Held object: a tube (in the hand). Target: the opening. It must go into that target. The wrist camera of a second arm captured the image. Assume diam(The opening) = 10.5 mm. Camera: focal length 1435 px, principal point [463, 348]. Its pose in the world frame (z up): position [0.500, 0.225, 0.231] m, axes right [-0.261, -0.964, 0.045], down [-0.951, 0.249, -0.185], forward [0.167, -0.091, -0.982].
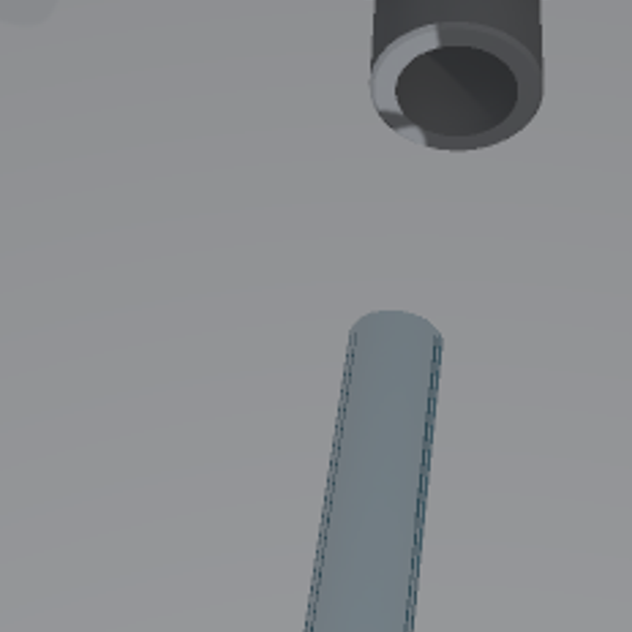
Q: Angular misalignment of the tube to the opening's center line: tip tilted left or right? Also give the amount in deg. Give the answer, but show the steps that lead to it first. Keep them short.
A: Tip at [396, 339]
20 mm back along its center line: [368, 558]
If it were straight, that would be at [387, 561]
The difference has a component of 19.2 px left
At about 13.91 px/mm, that's 19.2 / 13.91 = 1.4 mm
Its back end leans asin(1.4 / 20) = 4° that way, so its tip points right
So: 4° right
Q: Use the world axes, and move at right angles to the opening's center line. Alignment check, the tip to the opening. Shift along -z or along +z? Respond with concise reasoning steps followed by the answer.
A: Move right ≈ 4.5 mm, along [-0.28, -0.96, 0.01]
Move farther from the camera ≈ -7.4 mm, along [-0.42, 0.11, -0.90]
z: 4.5 × 0.01 + -7.4 × -0.9 = 6.7 mm
So: +z
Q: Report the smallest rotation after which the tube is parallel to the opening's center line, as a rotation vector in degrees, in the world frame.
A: [1, -1, 4]
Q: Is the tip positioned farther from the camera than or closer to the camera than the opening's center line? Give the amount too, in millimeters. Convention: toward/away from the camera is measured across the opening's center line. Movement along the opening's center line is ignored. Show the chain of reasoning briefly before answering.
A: Tip at [396, 339], opening at [456, 92]
Gap along the axis ≈ 20.7 mm
Pushed straight in, it lands at [403, 152]
Its miss has a component of 61.7 px farther from the camera
Scale that way ≈ 8.29 px/mm
Offset = 61.7 / 8.29 = 7.4 mm
So: 7.4 mm farther
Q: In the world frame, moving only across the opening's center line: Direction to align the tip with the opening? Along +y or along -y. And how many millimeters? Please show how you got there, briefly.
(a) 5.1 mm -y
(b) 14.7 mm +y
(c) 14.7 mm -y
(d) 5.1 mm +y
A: Move right ≈ 4.5 mm, along [-0.28, -0.96, 0.01]
Move farther from the camera ≈ -7.4 mm, along [-0.42, 0.11, -0.90]
y: 4.5 × -0.96 + -7.4 × 0.11 = -5.1 mm
So: a
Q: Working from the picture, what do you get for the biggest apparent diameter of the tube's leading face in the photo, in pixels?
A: 93
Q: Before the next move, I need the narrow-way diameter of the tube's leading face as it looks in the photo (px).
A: 56
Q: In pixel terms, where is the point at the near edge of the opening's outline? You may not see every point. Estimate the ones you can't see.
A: [458, 45]
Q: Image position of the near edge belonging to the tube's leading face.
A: [396, 310]
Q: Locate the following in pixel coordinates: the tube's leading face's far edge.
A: [396, 367]
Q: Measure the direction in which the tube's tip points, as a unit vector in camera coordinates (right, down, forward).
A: [0.07, -0.79, 0.61]
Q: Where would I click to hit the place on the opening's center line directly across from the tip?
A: [454, 282]
